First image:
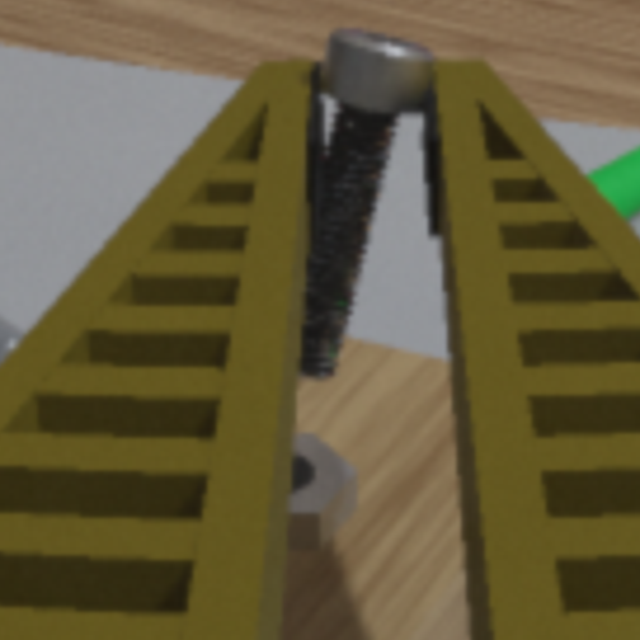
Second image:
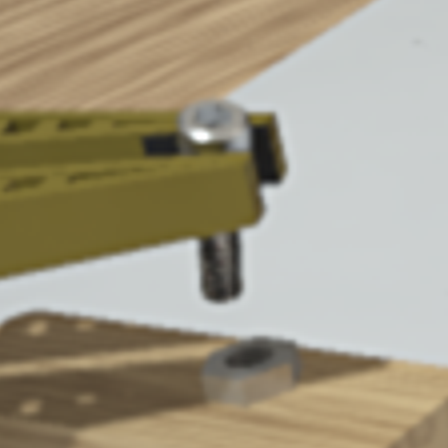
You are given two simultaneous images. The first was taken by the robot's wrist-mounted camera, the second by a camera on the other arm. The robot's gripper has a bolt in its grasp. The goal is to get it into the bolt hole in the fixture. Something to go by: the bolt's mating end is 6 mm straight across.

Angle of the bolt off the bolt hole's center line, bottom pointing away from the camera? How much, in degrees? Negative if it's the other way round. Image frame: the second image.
18
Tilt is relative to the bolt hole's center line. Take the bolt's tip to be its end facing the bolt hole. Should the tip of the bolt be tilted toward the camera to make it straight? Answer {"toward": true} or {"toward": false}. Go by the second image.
{"toward": true}
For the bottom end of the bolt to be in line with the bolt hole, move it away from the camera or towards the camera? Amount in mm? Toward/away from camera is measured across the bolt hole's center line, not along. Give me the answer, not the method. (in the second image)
away, 2.3 mm
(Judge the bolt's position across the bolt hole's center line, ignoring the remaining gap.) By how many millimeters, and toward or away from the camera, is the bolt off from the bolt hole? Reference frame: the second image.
2.3 mm toward the camera.
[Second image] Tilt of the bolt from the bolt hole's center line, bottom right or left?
left
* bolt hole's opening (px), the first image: [276, 472]
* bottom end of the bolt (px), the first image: [303, 368]
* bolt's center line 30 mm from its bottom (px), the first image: [384, 41]
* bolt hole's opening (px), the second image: [249, 357]
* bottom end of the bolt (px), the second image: [221, 291]
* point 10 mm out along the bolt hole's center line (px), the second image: [233, 295]
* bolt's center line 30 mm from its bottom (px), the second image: [213, 117]
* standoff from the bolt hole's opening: 11.9 mm
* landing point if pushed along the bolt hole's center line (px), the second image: [240, 366]
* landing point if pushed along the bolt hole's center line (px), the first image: [305, 477]
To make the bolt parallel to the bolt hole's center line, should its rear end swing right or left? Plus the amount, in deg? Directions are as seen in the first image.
left, 15°
